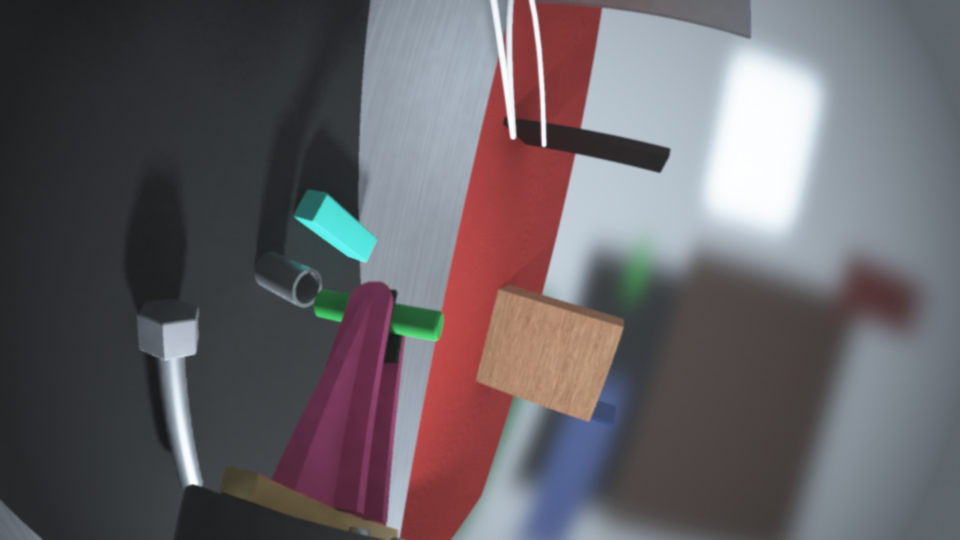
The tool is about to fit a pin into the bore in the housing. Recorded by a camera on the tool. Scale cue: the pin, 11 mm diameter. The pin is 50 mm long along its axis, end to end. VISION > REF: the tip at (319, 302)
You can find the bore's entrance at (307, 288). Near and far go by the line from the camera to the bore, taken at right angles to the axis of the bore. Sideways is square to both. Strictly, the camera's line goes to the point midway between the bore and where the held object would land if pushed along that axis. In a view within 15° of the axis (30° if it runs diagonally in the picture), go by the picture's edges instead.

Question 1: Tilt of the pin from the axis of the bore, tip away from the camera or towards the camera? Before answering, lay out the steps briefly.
If it were straight, the pin would be seen about 48° from end-on
It's seen about 60° from end-on
Its rear end leans 60 - 48 = 12° away from the camera, so its tip points towards the camera
Final answer: towards

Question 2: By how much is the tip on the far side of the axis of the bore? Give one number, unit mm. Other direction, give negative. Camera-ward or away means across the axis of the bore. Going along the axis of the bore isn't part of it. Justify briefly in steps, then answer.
Tip at (319, 302), bore at (307, 288)
Gap along the axis ≈ 4.4 mm
Pushed straight in, it lands at (312, 299)
Its miss has a component of 8.8 px away from the camera
Scale that way ≈ 1.71 px/mm
Offset = 8.8 / 1.71 = 5.1 mm
Final answer: 5.1

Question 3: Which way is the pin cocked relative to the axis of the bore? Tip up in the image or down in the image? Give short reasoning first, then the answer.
Tip at (319, 302)
30 mm back along its center line: (388, 316)
If it were straight, that would be at (376, 329)
The difference has a component of 16.0 px up in the image
At about 2.75 px/mm, that's 16.0 / 2.75 = 5.8 mm
Its rear end leans asin(5.8 / 30) = 11° that way, so its tip points down in the image
Final answer: down

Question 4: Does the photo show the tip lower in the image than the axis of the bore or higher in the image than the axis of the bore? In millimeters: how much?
lower, 3.0 mm
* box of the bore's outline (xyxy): [295, 272, 319, 303]
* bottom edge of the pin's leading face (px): (317, 313)
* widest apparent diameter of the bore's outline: 33 px
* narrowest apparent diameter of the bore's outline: 22 px
